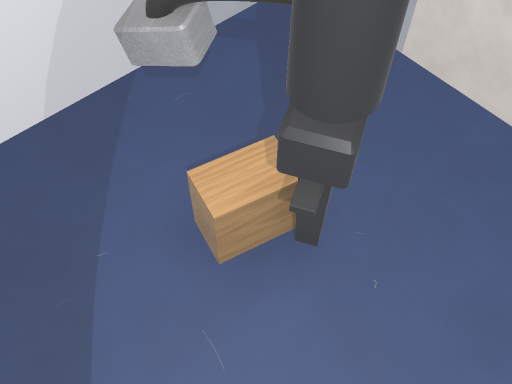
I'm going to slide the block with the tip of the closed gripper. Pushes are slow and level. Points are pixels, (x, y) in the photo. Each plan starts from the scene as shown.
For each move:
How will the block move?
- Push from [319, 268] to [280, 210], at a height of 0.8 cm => It slides, and turns counterclockwise by about 30° (seen from above).
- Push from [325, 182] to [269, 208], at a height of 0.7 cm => It slides along with almost no turn.
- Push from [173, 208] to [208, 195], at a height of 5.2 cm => It slides along with almost no turn.
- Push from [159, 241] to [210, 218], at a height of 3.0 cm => It slides along with almost no turn.
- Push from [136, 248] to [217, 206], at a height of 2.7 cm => It slides, and turns clockwise by about 10° (seen from above).
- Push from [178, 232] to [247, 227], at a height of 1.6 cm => It slides, and turns counterclockwise by about 20° (seen from above).
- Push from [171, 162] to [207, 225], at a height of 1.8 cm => It slides, and turns counterclockwise by about 35° (seen from above).
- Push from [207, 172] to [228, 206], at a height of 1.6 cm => It slides, and turns counterclockwise by about 25° (seen from above).
